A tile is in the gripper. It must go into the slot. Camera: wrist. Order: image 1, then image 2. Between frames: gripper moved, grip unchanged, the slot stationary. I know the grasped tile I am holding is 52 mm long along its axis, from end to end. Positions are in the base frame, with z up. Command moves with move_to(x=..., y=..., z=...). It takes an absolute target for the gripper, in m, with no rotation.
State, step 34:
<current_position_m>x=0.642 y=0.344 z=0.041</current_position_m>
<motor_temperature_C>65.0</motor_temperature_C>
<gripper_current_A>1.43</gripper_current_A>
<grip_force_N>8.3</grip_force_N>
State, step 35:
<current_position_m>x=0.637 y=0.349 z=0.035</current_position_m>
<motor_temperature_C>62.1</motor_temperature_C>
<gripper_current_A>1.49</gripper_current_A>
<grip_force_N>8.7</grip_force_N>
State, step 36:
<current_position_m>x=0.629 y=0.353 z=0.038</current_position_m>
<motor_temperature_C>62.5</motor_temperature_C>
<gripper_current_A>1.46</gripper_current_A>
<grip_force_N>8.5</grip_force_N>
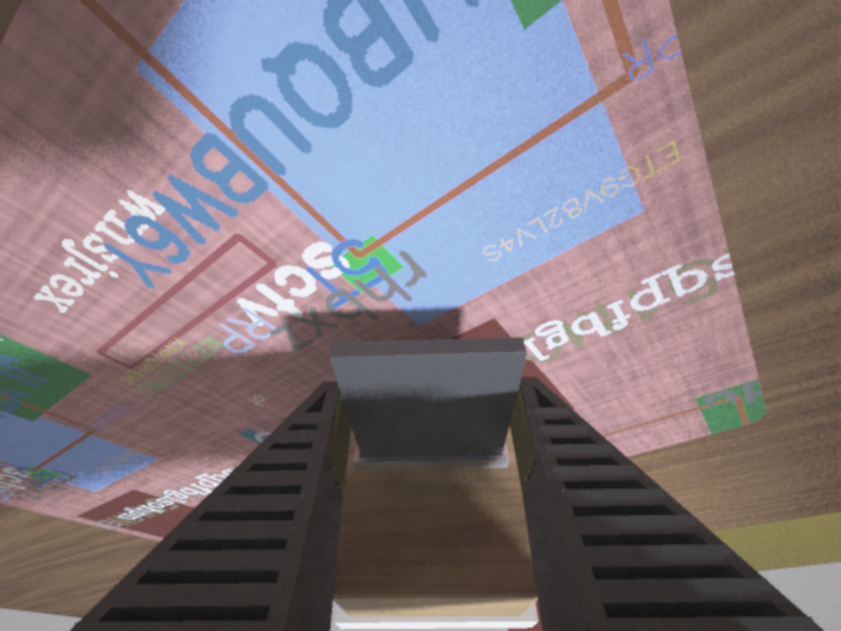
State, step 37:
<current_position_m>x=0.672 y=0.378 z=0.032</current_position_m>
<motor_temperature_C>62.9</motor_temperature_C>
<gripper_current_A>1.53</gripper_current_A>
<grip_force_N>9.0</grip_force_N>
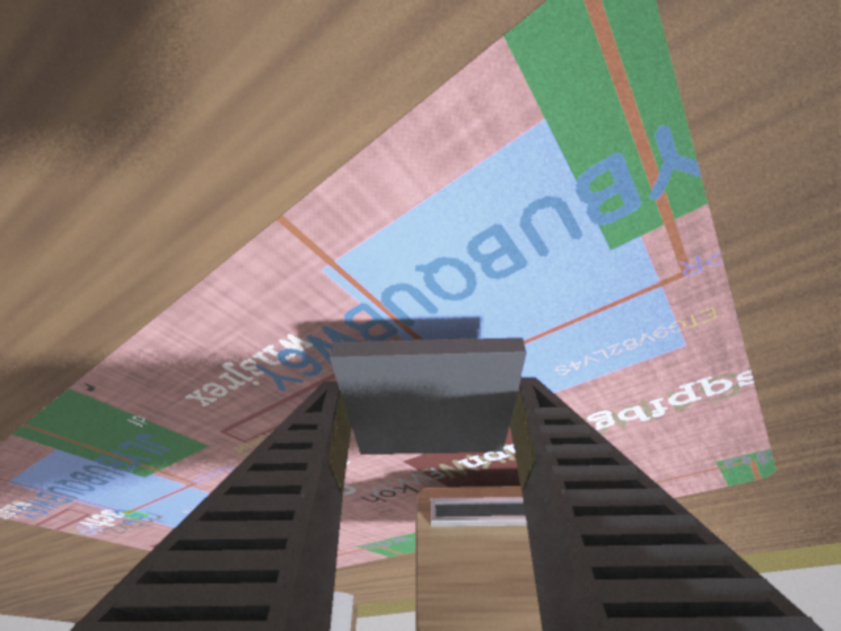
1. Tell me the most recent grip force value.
9.0 N
